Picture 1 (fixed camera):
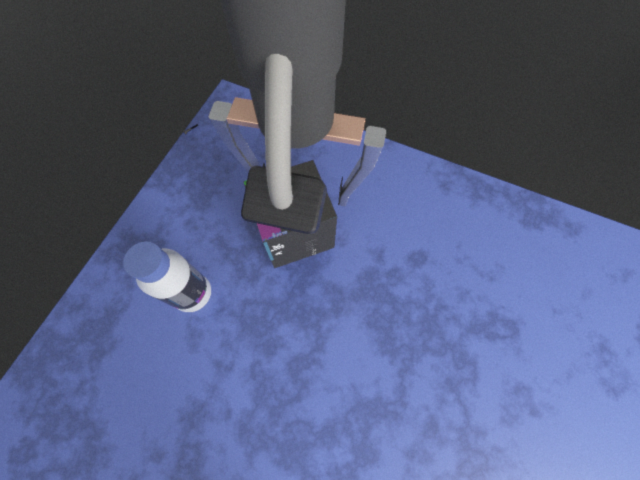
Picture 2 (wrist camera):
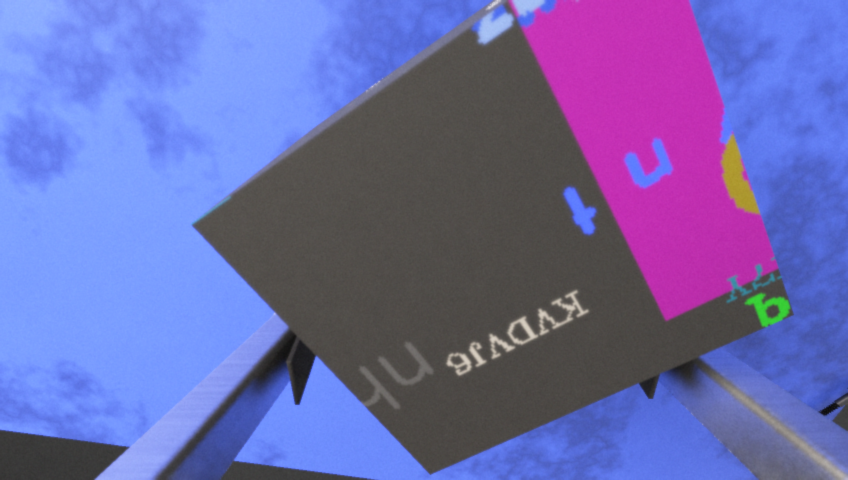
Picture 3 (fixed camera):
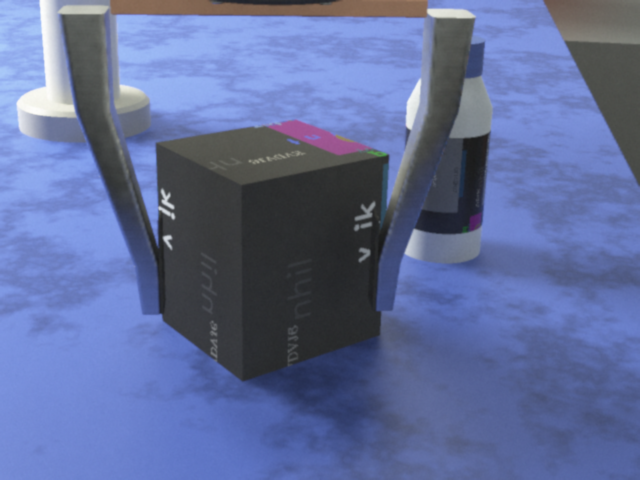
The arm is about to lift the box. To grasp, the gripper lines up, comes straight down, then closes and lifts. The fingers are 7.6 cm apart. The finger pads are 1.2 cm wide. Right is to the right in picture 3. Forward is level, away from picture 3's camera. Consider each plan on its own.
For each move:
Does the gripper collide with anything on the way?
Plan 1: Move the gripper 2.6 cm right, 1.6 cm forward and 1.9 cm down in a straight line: Yes
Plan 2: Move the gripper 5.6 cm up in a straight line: No
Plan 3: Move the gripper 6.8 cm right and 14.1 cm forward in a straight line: Yes
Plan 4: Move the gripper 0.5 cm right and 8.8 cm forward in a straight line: Yes
